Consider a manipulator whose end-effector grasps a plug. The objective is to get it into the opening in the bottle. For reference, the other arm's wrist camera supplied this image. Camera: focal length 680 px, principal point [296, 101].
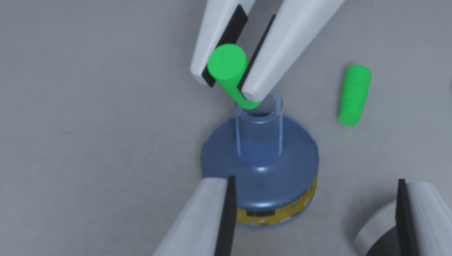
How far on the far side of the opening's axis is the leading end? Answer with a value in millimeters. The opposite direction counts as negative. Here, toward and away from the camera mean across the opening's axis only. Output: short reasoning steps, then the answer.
Leading end at [250, 97], opening at [258, 103]
Gap along the axis ≈ 10.3 mm
Pushed straight in, it lands at [250, 111]
Its miss has a component of 7.5 px towards the camera
Scale that way ≈ 1.72 px/mm
Offset = 7.5 / 1.72 = 4.4 mm
Answer: -4.4
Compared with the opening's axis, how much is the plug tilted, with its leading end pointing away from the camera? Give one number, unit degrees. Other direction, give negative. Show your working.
Leading end at [250, 97]
30 mm back along its center line: [230, 67]
If it were straight, that would be at [248, 51]
The difference has a component of 12.4 px towards the camera
At about 1.82 px/mm, that's 12.4 / 1.82 = 6.8 mm
Its top leans asin(6.8 / 30) = 13° that way, so its leading end points away from the camera
Answer: 13
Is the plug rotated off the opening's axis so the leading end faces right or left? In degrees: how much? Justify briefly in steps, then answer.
Leading end at [250, 97]
30 mm back along its center line: [230, 67]
If it were straight, that would be at [248, 51]
The difference has a component of 19.0 px left
At about 2.46 px/mm, that's 19.0 / 2.46 = 7.7 mm
Its top leans asin(7.7 / 30) = 15° that way, so its leading end points right
Answer: 15 degrees right
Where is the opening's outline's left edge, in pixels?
[241, 104]
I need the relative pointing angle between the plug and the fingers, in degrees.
90
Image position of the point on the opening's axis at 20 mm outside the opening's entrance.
[258, 75]
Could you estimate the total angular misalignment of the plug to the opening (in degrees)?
20
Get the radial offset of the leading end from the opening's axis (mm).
5.8
